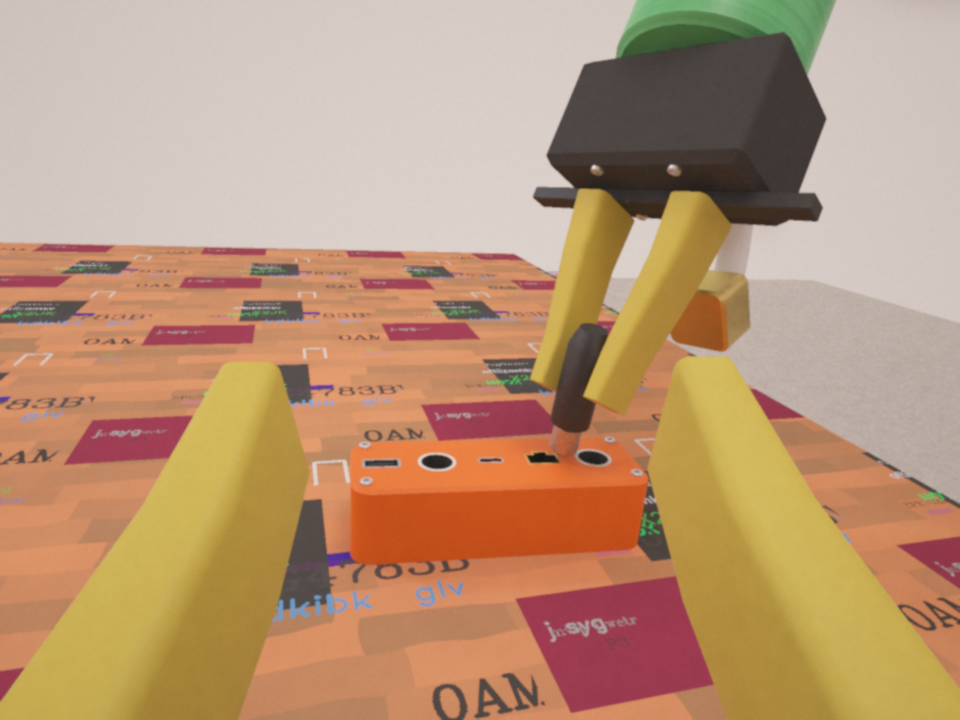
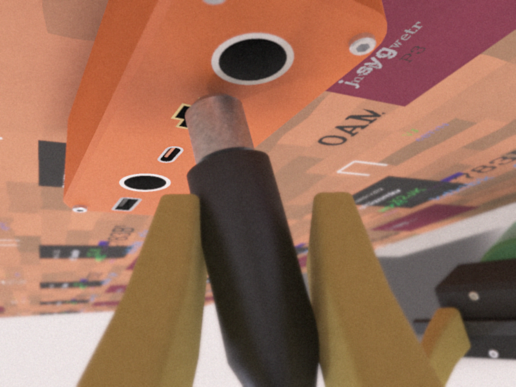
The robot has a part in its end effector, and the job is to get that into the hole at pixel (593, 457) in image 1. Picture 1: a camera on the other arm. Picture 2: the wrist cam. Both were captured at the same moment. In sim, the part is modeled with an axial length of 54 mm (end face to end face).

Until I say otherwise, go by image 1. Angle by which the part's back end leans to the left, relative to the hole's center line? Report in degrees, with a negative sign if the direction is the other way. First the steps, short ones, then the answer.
Tip at (562, 450)
50 mm back along its center line: (591, 339)
If it were straight, that would be at (577, 331)
The difference has a component of 14.9 px to the right
At about 2.73 px/mm, that's 14.9 / 2.73 = 5.5 mm
Its back end leans asin(5.5 / 50) = 6° that way, so its tip points to the left
Answer: -6
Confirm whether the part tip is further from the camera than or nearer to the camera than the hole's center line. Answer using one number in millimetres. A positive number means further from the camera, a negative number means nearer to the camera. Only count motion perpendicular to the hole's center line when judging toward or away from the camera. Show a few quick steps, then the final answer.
Image 1: tip at (562, 450), hole at (593, 457)
Image 2: tip at (212, 104), hole at (252, 61)
Let g be the gap along the axis, d the offset away from image 1's camera, and s the offset to the right in image 1
s ≈ -12.4 mm
In image 1 it looks 0.8 mm out along the axis: 0.9 g + 0.44 d + 0.01 s = 0.8
In image 2 it looks 7.2 mm out along the axis: 0.81 g - 0.49 d - 0.33 s = 7.2
Solving: g = 2.3 mm, d = -2.6 mm
Answer: -2.6
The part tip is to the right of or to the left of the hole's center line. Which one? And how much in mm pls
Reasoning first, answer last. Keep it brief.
Tip at (562, 450), hole at (593, 457)
Gap along the axis ≈ 2.4 mm
Pushed straight in, it lands at (561, 455)
Its miss has a component of 31.1 px to the left
Scale that way ≈ 2.52 px/mm
Offset = 31.1 / 2.52 = 12.3 mm
Answer: Left, 12.3 mm
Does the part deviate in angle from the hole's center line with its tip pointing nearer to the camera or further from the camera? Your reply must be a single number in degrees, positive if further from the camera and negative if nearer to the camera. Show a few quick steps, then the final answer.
If it were straight, the part would be seen about 64° from end-on
It's seen about 57° from end-on
Its back end leans 64 - 57 = 7° nearer to the camera, so its tip points further from the camera
Answer: 7
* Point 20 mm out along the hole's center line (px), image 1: (599, 412)
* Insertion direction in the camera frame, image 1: [-0.07, 0.94, 0.33]
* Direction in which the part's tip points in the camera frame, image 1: [-0.15, 0.88, 0.45]
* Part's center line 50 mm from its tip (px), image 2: (279, 369)
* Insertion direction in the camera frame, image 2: [-0.09, -0.94, 0.32]
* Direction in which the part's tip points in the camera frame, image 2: [-0.25, -0.93, 0.29]
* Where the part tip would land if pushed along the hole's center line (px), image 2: (211, 93)
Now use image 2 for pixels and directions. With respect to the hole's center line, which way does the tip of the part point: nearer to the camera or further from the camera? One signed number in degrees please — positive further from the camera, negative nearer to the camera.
-2
